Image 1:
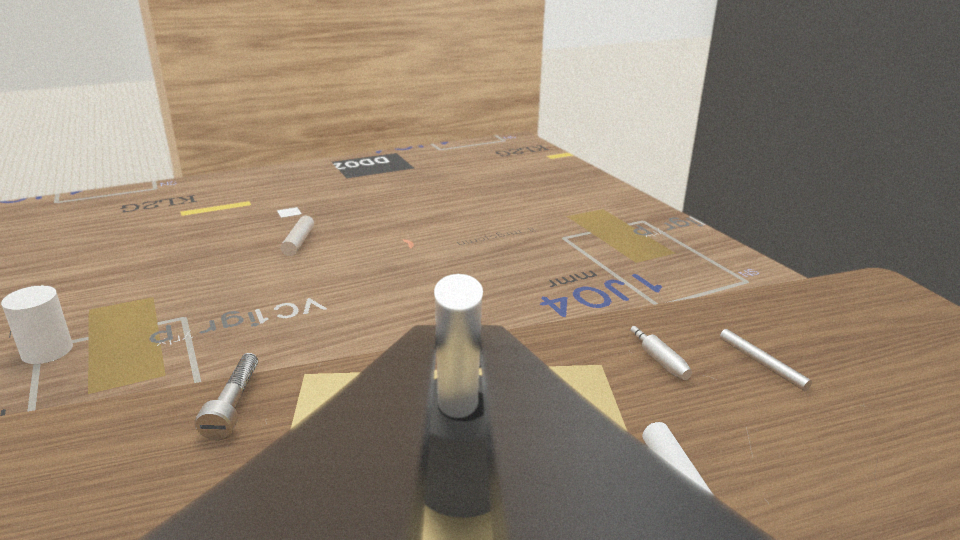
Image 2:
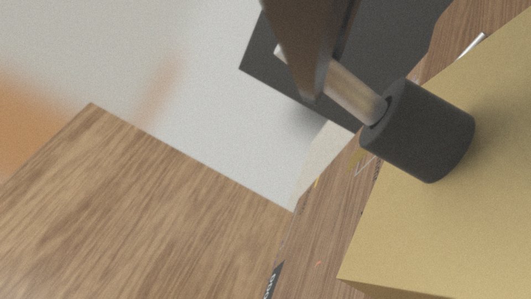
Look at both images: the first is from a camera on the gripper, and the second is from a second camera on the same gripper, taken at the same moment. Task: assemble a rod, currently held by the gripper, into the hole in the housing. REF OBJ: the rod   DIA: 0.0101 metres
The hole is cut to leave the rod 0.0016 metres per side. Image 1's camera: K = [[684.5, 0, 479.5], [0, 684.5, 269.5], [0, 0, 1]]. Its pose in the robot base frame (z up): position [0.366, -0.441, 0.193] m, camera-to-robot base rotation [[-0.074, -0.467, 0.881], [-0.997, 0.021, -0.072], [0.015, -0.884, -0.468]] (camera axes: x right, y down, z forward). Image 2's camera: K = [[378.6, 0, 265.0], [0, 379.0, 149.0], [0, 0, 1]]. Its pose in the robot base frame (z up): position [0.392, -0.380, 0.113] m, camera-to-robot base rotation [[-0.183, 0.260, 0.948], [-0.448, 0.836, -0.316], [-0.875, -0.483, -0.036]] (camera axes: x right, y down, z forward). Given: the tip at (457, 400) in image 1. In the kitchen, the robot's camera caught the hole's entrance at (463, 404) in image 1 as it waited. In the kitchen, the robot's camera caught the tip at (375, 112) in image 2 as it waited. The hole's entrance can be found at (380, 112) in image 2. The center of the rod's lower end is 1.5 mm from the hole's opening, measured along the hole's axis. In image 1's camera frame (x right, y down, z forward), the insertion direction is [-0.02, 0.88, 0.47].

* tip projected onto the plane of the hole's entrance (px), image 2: (379, 115)
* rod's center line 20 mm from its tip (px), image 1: (458, 350)
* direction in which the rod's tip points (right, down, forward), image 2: [0.79, 0.53, 0.30]
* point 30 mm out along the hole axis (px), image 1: (463, 303)
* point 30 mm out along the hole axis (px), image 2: (303, 68)

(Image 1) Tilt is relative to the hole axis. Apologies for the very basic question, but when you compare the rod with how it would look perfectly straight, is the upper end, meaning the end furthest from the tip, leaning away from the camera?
No

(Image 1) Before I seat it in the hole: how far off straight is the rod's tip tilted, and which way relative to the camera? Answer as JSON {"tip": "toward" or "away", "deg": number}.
{"tip": "away", "deg": 16}
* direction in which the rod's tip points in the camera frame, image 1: [-0.03, 0.72, 0.69]
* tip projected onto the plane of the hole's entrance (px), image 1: (457, 405)

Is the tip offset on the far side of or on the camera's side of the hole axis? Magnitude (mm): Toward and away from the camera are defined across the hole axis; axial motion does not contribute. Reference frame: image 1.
camera's side, 0.5 mm
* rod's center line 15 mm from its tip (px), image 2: (343, 87)

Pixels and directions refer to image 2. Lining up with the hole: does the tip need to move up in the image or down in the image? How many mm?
up, 1.0 mm

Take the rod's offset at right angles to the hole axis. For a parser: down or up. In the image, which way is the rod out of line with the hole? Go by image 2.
down
